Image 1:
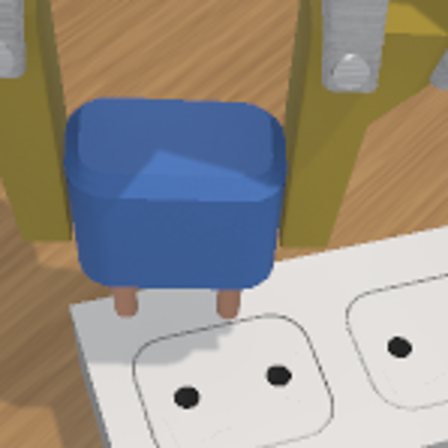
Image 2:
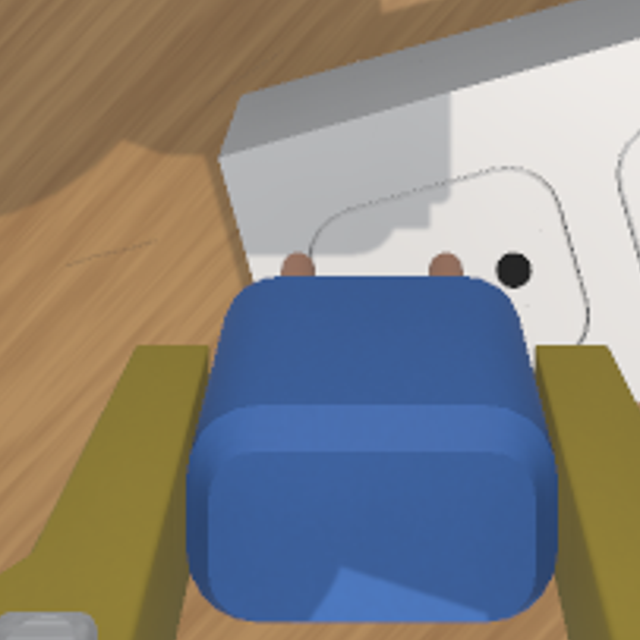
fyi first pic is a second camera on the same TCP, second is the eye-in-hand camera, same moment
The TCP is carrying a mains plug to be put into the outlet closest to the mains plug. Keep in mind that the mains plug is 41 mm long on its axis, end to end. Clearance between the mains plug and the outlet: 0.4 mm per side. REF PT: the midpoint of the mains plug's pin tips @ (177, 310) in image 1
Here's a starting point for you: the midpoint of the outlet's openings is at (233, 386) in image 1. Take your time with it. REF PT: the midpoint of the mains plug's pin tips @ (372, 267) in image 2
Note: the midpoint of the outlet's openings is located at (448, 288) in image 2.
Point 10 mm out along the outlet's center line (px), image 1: (236, 357)
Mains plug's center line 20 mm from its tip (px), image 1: (176, 236)
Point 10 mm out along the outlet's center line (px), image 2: (455, 334)
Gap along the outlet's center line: 11.1 mm
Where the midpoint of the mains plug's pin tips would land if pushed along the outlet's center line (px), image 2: (372, 222)
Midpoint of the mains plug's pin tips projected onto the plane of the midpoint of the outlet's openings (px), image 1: (177, 345)

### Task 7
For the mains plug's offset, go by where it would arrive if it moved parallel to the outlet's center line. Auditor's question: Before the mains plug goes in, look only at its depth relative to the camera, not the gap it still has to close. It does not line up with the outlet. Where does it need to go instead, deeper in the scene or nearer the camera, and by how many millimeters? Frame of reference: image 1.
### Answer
Nearer the camera, 8.8 mm

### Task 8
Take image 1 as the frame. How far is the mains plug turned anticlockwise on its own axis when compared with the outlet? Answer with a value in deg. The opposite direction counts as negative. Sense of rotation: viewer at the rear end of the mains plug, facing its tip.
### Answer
-16

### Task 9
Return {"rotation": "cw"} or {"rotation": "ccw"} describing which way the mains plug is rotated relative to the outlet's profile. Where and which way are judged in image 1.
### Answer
{"rotation": "cw"}
